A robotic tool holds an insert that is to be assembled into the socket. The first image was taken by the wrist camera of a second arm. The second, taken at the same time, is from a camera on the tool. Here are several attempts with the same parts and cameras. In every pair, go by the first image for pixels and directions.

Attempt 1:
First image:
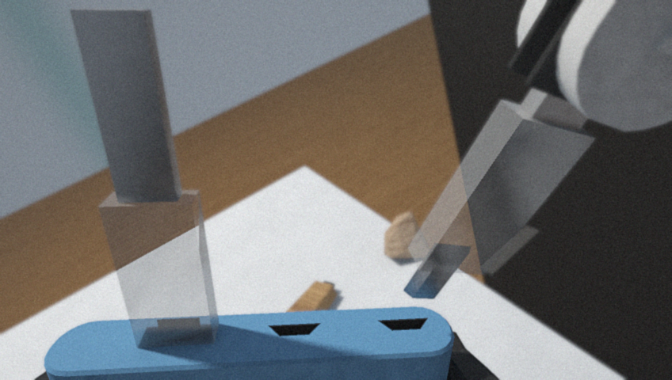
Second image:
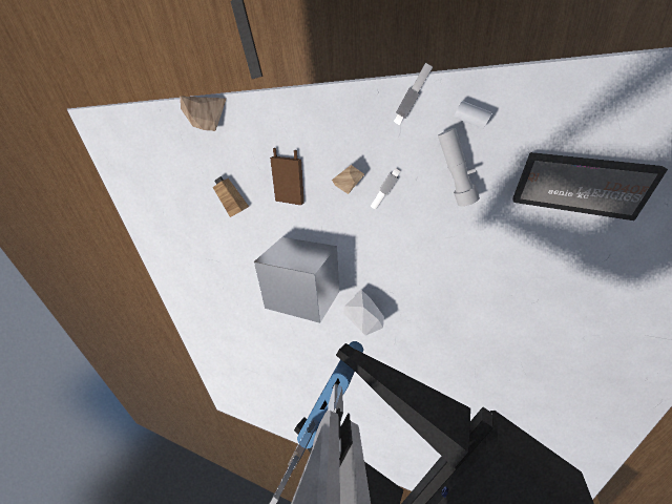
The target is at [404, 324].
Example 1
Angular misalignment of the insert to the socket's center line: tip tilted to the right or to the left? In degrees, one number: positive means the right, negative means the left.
-21

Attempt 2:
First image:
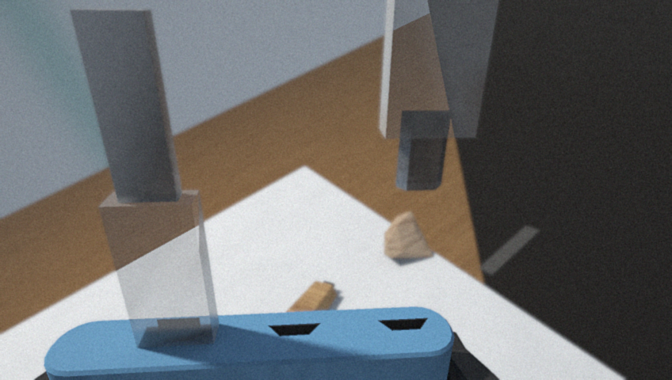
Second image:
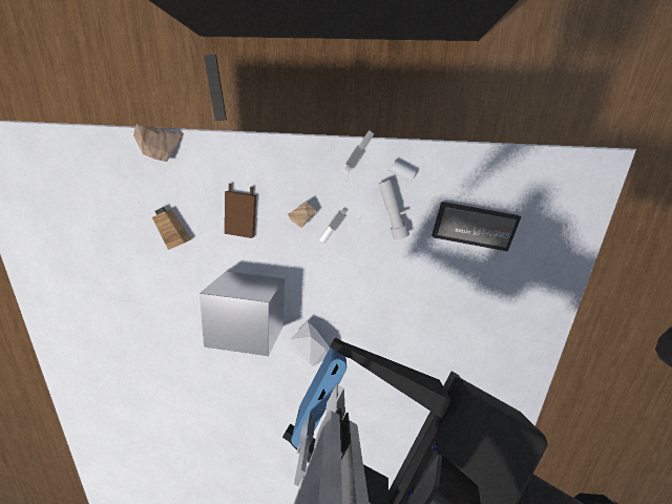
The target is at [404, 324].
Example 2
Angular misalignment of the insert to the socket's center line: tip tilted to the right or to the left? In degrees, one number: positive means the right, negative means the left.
0

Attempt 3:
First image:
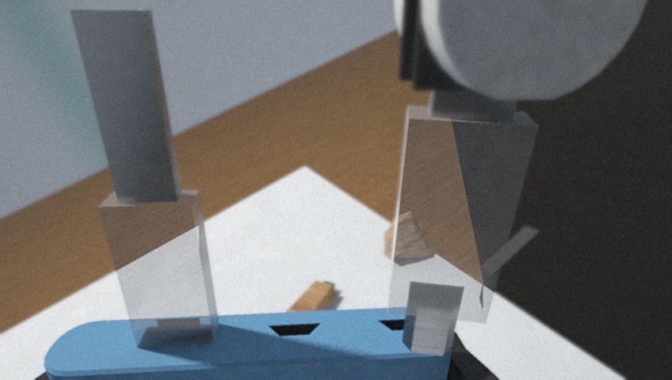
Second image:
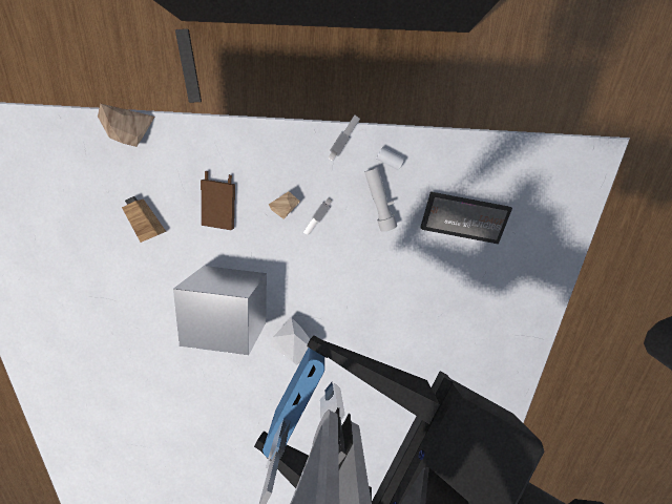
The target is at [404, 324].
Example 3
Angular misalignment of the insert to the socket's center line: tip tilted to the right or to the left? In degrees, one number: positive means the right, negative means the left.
-1

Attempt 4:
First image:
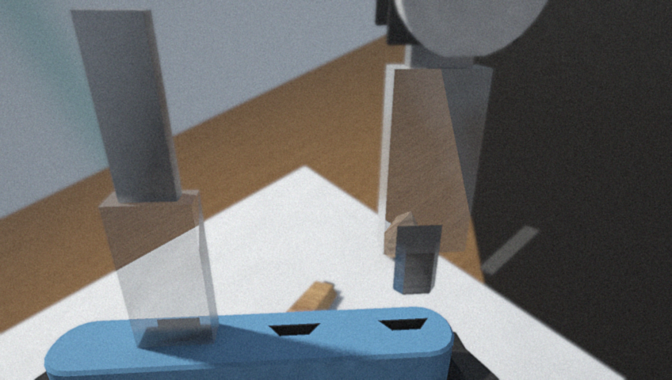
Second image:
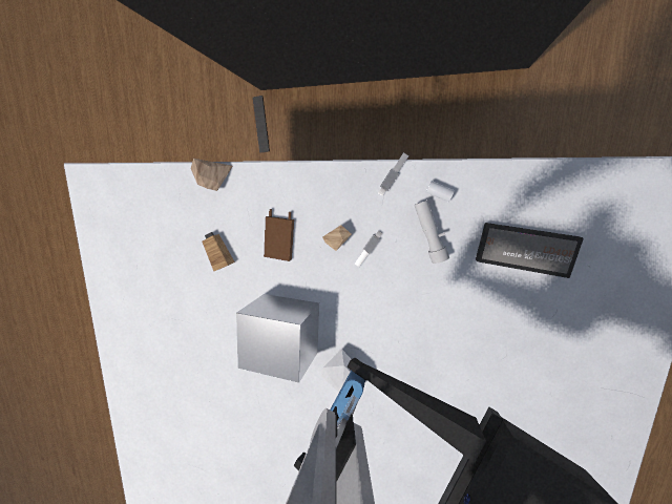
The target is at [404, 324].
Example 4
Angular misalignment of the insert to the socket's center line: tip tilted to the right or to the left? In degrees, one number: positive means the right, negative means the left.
1
